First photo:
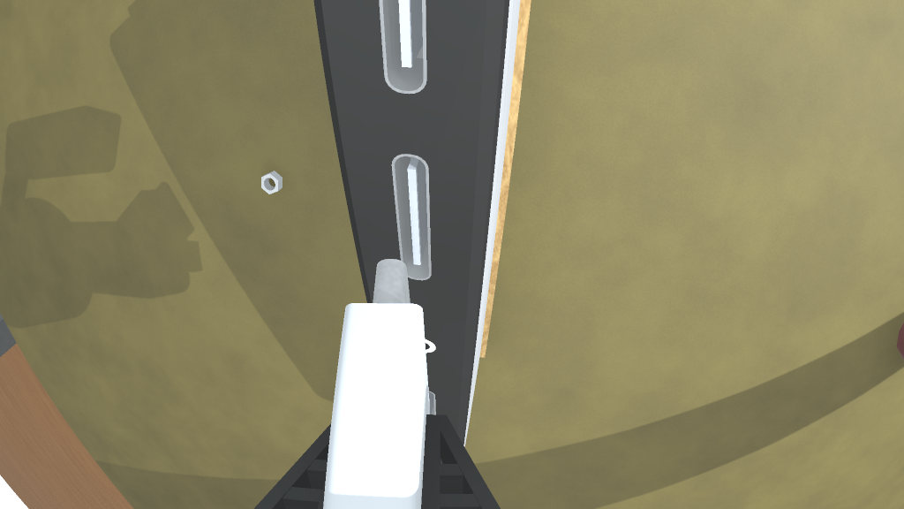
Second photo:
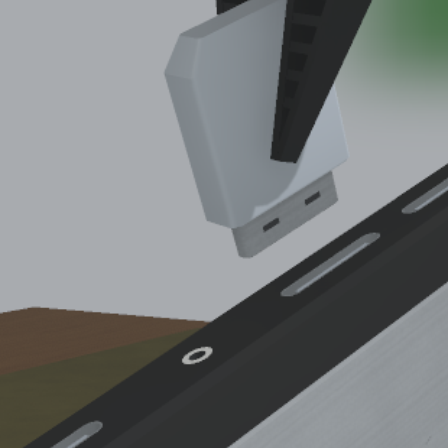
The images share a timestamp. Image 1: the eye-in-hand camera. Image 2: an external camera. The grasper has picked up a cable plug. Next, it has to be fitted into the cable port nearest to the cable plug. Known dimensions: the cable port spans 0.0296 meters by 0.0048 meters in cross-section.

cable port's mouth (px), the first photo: (413, 225)
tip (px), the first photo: (398, 314)
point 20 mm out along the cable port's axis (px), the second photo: (303, 184)
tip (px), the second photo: (289, 227)
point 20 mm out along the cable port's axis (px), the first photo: (383, 325)
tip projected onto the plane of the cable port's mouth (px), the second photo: (309, 279)
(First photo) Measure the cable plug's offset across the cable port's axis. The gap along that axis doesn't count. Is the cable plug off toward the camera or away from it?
away
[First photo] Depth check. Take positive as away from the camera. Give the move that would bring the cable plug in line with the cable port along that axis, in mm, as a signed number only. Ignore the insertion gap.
-7.2
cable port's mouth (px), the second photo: (331, 263)
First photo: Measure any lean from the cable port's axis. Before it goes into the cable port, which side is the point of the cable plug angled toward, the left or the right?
It's angled toward the left.
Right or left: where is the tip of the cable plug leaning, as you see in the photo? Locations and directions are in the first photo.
left
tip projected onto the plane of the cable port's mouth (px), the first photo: (415, 253)
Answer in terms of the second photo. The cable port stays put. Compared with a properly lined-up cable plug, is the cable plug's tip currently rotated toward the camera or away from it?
The tip is rotated 8° away from the camera.
